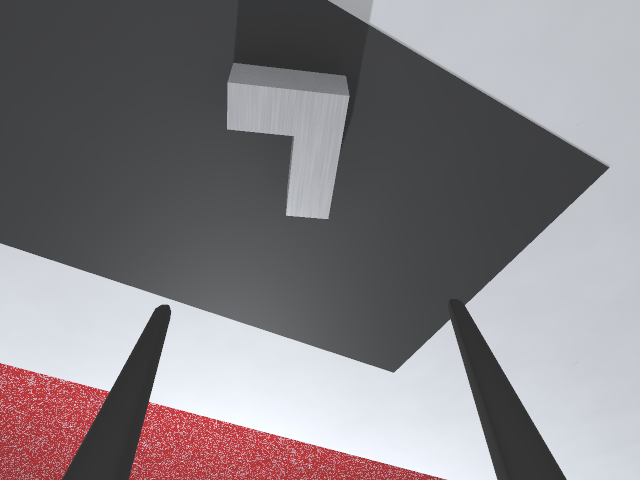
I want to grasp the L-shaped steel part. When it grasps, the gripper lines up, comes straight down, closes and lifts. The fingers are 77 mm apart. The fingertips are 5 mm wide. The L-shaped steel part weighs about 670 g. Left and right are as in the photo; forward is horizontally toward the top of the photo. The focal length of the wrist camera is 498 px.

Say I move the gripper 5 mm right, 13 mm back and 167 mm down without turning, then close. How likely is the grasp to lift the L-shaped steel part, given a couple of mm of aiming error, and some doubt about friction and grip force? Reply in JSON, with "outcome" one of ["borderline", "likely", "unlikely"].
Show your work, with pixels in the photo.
Open fingertips: (246, 100) and (385, 98)
Their height above the table: 14 mm
Way in: a finger hits the L-shaped steel part at (239, 109).
Answer: {"outcome": "unlikely"}
